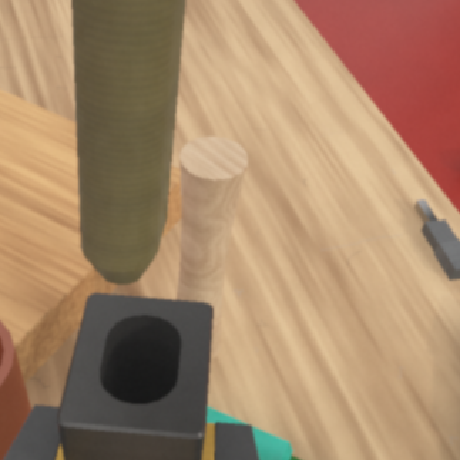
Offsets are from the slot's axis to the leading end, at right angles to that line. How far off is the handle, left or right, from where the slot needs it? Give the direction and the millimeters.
1.8 mm left
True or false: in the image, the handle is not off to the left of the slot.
False
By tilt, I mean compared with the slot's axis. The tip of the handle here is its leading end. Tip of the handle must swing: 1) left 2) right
2
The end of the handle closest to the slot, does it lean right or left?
It leans left.
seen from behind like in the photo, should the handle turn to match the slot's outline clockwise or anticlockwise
anticlockwise
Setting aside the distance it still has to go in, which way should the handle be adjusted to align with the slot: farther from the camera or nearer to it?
Farther
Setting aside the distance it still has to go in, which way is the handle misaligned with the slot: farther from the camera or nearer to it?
Nearer
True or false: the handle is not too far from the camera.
True
